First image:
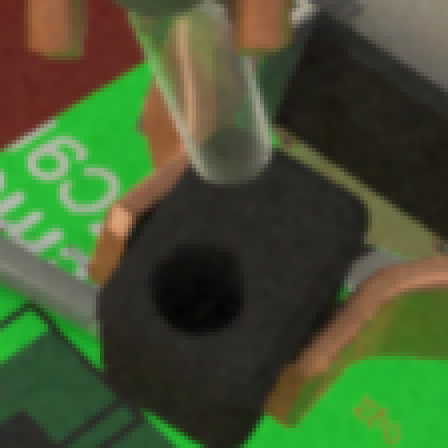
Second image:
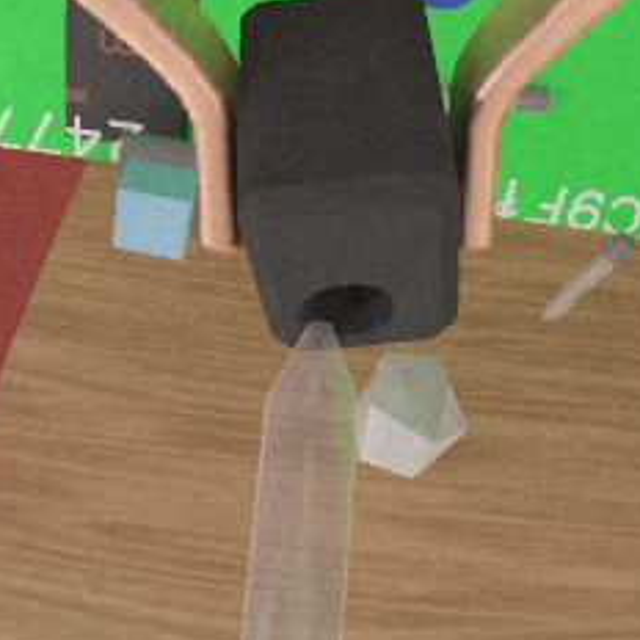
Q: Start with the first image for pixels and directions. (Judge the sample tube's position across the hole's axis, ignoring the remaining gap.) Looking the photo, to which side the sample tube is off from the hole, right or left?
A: Right
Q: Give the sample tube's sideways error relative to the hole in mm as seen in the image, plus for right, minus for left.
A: +3 mm
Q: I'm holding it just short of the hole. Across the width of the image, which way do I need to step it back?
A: To the left.
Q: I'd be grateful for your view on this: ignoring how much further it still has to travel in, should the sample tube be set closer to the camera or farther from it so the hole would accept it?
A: closer
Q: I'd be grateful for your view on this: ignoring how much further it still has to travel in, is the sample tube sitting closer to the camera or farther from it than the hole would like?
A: farther
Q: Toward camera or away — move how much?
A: 13 mm toward the camera.
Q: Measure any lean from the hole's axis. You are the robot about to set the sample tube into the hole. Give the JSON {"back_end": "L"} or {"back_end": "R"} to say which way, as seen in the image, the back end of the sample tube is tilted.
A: {"back_end": "L"}
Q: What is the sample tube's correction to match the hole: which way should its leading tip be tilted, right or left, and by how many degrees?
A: Left, 11 degrees
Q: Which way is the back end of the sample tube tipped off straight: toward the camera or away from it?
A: The back end is tipped toward the camera.
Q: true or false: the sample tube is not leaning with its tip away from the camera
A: false
